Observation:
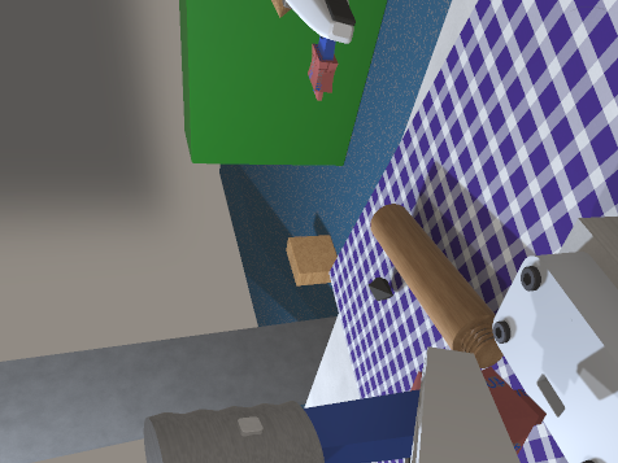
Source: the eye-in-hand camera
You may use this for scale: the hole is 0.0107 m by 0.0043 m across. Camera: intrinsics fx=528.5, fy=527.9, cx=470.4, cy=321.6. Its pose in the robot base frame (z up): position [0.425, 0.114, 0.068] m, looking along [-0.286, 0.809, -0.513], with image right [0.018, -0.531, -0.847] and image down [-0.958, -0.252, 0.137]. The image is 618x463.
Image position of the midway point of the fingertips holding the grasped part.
(439, 395)

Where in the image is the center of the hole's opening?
(550, 395)

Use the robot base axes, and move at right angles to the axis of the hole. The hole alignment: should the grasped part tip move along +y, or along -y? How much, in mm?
+y, 1.6 mm

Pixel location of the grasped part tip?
(532, 406)

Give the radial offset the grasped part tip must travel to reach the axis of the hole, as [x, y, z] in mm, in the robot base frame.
[0.6, 1.6, 0.0]

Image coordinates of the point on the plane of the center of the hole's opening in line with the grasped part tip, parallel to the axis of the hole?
(554, 399)

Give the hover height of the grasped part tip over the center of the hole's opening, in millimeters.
6.9 mm

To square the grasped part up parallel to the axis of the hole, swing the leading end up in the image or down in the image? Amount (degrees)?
Up, 5°

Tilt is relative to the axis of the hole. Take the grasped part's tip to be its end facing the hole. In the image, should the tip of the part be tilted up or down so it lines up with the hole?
up

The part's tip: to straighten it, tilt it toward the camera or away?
Toward, by 13°.

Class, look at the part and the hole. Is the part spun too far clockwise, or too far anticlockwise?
anticlockwise

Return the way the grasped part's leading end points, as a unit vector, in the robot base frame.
[-0.19, 0.15, -0.97]

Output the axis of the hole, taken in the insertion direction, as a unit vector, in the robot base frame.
[0.00, 0.00, -1.00]
